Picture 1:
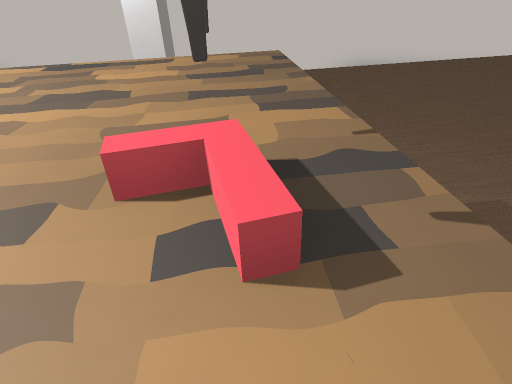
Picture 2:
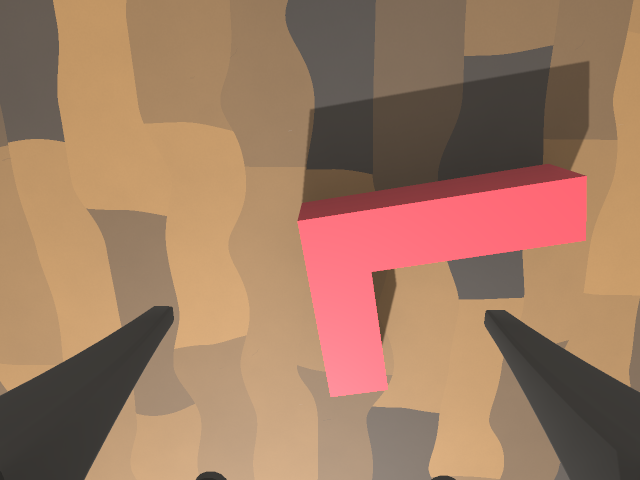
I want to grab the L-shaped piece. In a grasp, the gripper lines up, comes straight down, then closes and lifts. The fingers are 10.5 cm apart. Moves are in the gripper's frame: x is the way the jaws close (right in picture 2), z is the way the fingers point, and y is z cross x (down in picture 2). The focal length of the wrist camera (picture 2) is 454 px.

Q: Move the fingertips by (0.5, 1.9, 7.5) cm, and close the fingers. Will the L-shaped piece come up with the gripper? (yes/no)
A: yes

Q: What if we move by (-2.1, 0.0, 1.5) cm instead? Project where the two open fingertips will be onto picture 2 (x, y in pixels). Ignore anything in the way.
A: (129, 294) and (413, 297)

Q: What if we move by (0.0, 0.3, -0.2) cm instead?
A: (172, 322) and (485, 326)
